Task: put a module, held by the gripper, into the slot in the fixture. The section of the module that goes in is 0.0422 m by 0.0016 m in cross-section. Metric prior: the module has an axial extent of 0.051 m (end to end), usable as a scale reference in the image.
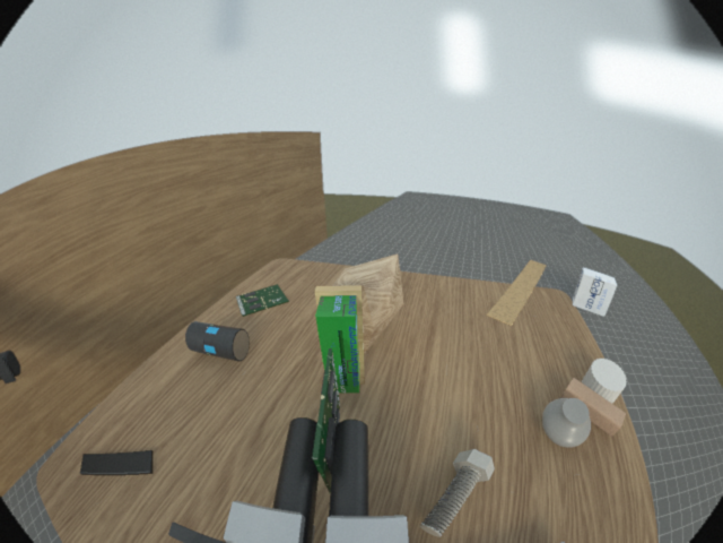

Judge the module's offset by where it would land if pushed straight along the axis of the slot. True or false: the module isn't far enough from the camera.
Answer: True
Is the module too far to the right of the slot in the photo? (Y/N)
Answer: N
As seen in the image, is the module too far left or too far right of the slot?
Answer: Too far left
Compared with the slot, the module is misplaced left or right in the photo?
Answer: Left
